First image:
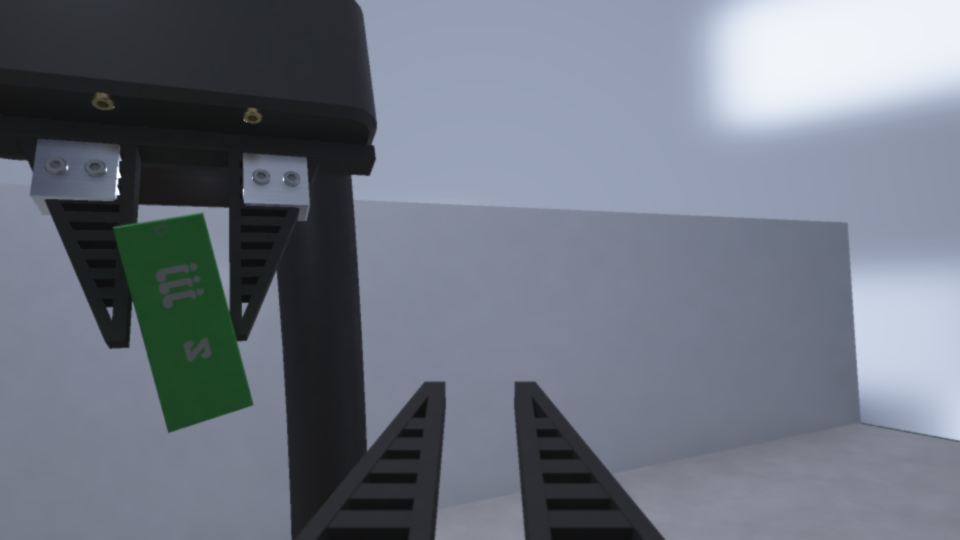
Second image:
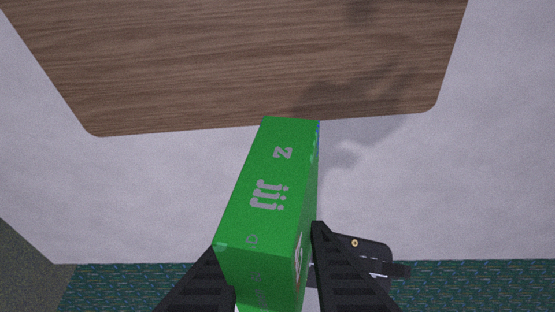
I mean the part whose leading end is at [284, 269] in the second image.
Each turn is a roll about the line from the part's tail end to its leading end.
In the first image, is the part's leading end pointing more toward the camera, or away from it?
toward
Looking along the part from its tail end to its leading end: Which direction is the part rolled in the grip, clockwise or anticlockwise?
clockwise
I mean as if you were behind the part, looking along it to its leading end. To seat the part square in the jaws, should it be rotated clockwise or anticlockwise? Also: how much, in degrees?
anticlockwise, 13°
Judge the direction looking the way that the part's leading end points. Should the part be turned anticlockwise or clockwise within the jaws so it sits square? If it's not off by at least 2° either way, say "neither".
anticlockwise
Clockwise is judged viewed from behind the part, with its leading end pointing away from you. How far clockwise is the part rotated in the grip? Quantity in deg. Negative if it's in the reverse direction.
+13
